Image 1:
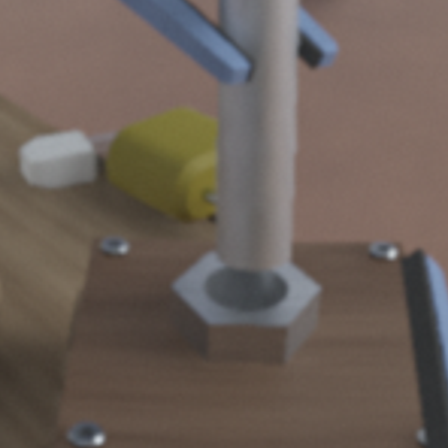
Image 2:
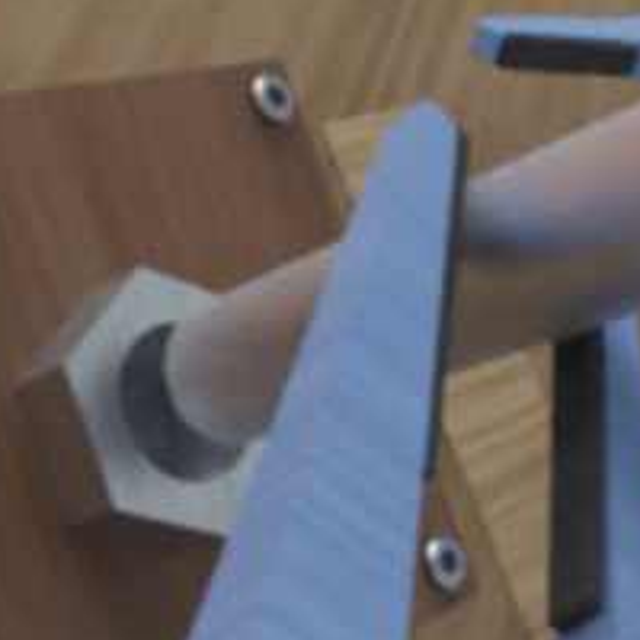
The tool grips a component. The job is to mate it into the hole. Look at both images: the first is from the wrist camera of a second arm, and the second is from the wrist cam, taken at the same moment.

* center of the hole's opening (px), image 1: (246, 287)
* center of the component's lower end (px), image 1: (253, 254)
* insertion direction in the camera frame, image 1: [-0.02, 0.94, 0.35]
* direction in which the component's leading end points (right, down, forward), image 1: [0.00, 0.97, 0.23]
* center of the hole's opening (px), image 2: (188, 401)
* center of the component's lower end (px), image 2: (229, 372)
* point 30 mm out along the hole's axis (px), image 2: (389, 318)
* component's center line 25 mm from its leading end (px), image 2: (380, 312)
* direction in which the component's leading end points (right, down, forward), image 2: [-0.65, 0.30, 0.70]
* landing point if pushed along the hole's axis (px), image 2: (183, 392)
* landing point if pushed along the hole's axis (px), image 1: (251, 286)
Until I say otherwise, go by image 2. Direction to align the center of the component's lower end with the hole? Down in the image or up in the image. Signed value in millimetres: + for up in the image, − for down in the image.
-1.1
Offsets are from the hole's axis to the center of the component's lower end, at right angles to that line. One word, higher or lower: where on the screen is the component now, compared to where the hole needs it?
higher
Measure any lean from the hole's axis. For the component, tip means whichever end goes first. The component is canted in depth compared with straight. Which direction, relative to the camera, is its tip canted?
Away from the camera
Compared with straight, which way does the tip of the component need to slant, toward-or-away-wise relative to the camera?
Toward the camera
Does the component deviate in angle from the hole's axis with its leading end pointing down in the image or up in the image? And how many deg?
1 degree up
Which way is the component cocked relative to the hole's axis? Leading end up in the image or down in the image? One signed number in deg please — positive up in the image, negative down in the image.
+1
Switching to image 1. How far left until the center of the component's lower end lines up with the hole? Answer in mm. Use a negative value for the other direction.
+1.1
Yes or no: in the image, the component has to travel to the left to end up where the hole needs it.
Yes
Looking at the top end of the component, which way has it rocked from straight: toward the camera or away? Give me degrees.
Away from the camera, 7°
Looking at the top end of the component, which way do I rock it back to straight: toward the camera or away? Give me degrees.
Toward the camera, 7°
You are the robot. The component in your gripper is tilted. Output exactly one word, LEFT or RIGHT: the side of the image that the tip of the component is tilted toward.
RIGHT
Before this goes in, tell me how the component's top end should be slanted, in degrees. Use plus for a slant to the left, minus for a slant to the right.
-2°
